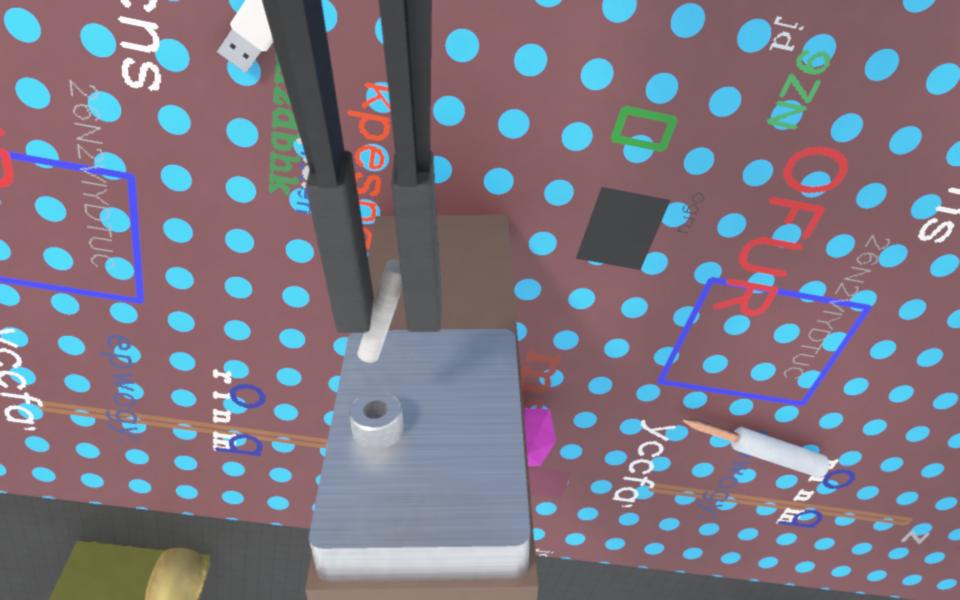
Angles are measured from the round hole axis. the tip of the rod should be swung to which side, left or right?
right
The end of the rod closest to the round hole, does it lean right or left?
It leans left.
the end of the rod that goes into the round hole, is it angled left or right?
left
